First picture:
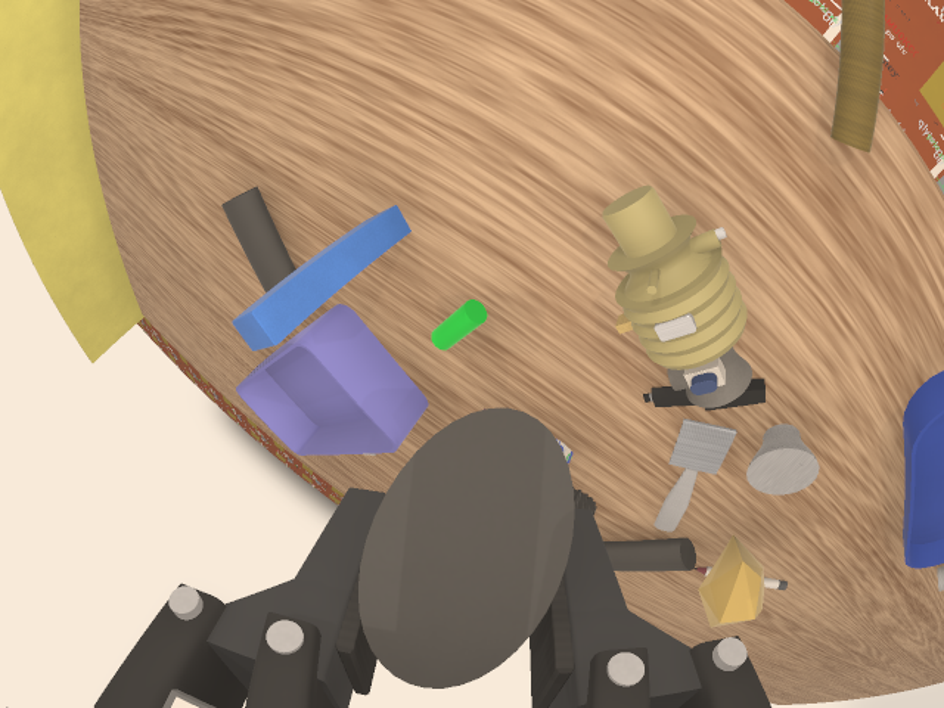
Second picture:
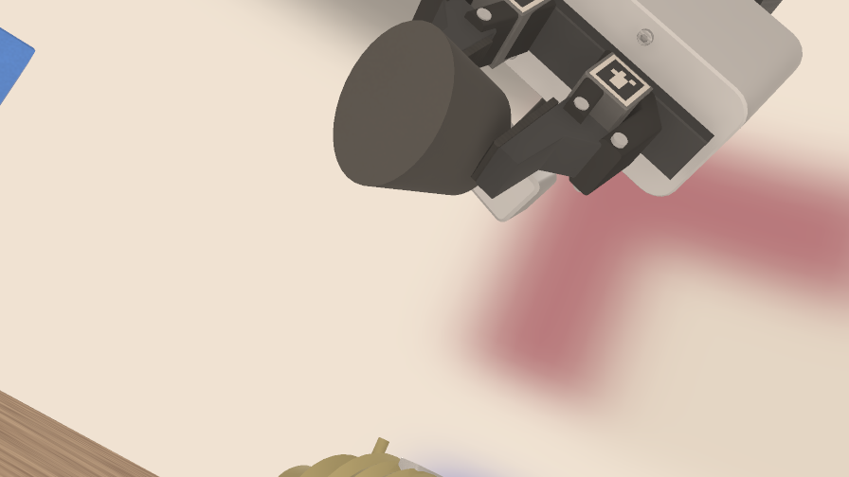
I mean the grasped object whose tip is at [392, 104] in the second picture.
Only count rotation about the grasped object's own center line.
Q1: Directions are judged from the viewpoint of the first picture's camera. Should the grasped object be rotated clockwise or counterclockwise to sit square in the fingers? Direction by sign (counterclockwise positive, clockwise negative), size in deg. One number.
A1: 17
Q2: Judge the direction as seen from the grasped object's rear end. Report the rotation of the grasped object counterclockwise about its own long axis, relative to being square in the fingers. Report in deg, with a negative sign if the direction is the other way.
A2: -17
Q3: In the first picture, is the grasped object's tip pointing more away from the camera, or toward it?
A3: Away
